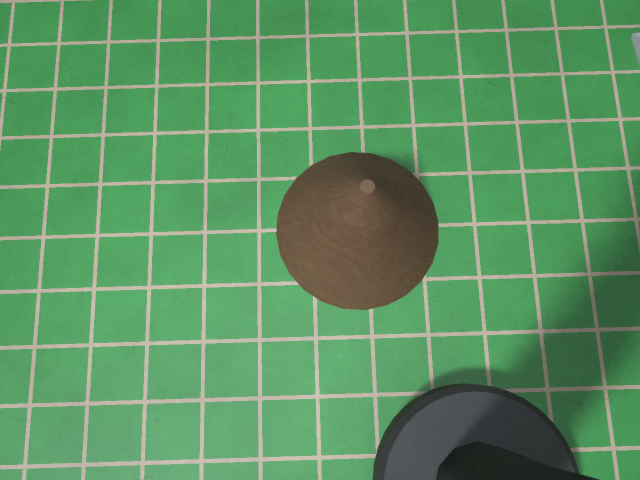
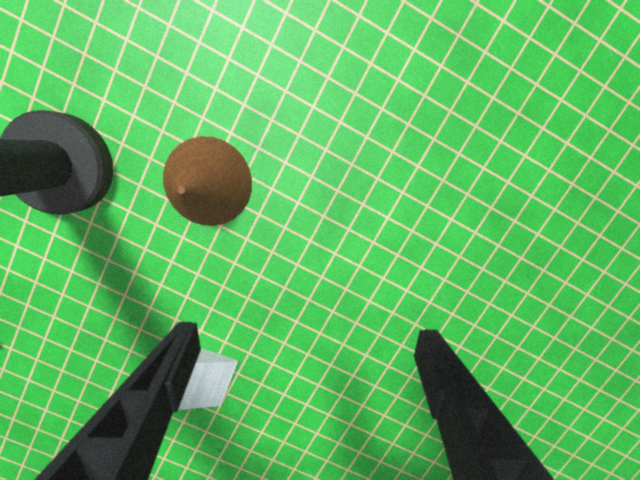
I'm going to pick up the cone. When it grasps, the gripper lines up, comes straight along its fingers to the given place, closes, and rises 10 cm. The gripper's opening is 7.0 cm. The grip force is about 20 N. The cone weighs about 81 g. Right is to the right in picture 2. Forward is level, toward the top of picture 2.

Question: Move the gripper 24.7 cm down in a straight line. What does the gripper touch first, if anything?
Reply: The table

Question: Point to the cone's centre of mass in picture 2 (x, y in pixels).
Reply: [201, 184]
